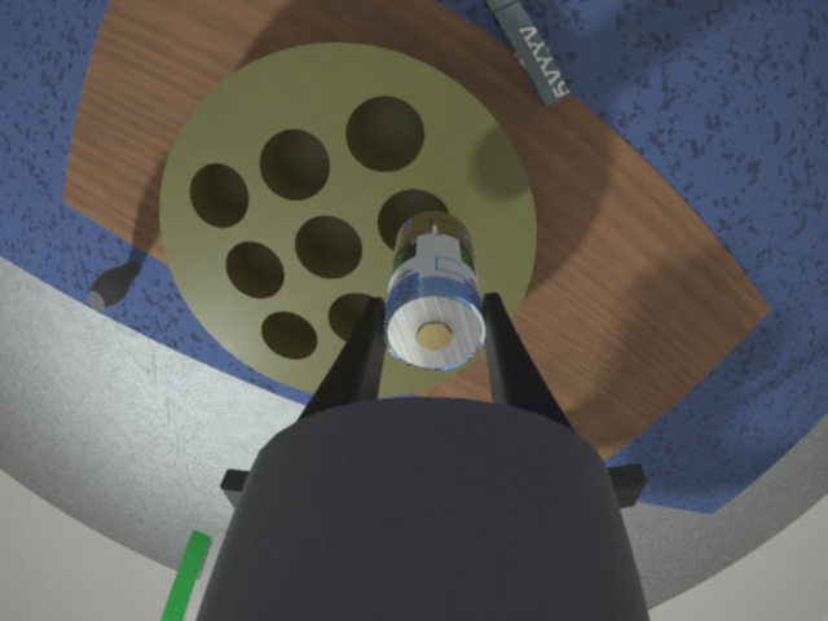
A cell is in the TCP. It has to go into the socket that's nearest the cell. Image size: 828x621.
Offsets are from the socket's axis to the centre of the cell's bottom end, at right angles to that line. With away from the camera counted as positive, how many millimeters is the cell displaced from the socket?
1.1 mm
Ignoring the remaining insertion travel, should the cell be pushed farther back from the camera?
No.
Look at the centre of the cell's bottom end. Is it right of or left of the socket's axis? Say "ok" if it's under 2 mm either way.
Right
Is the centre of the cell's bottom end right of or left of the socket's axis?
Right
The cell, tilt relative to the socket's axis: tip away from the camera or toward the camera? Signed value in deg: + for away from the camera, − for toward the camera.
-4
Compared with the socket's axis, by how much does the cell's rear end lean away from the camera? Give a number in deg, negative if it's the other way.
+4
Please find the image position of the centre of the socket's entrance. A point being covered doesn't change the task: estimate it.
[414, 224]
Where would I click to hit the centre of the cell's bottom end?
[433, 244]
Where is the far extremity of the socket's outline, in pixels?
[412, 257]
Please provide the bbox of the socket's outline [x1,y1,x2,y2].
[377, 189, 450, 257]
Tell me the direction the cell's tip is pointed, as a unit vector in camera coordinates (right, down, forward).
[0.04, -0.60, 0.80]
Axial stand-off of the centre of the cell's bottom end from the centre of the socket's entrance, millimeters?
20.4 mm
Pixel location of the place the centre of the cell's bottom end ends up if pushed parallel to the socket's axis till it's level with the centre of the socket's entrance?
[433, 227]
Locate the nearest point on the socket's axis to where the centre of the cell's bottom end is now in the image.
[412, 241]
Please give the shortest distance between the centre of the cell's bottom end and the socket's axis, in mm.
9.7 mm
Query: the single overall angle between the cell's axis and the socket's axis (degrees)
4°
